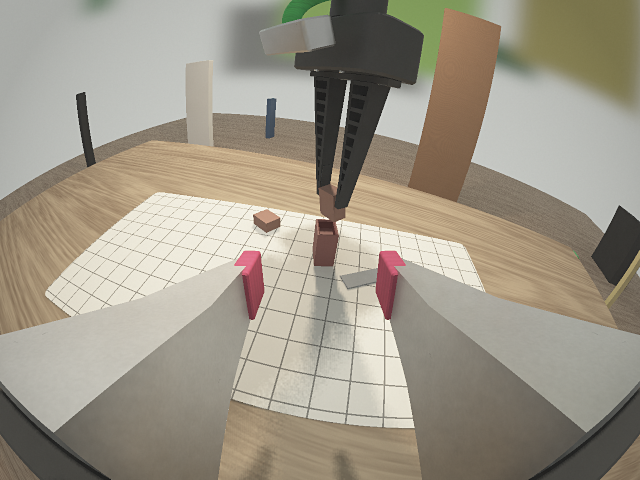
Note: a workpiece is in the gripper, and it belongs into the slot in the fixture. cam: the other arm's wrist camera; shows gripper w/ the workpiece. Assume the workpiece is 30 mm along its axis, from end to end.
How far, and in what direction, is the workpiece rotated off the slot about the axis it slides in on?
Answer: 30.5 degrees counterclockwise
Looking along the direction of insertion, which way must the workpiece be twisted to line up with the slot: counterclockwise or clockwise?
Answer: clockwise
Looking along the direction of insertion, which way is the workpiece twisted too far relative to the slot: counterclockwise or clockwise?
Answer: counterclockwise
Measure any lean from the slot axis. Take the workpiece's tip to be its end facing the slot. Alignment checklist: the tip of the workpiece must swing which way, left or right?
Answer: left
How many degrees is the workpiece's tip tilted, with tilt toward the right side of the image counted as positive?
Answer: 9.4°
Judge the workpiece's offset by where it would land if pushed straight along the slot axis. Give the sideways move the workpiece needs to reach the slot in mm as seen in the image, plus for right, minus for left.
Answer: -4 mm
